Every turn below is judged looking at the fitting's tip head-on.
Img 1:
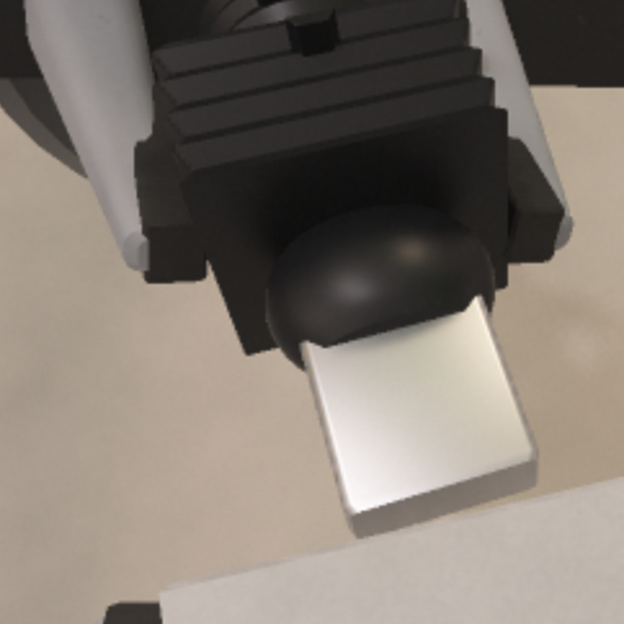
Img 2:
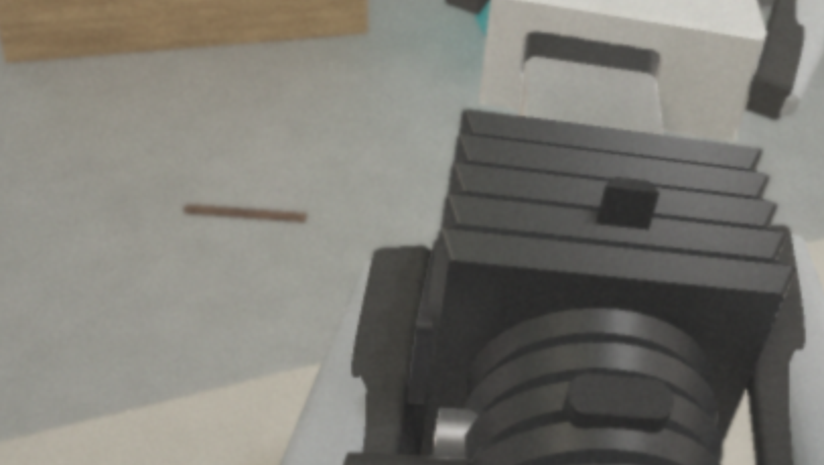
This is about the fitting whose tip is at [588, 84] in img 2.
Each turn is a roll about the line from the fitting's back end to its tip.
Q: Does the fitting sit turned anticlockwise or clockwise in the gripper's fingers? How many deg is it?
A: Anticlockwise, 15°
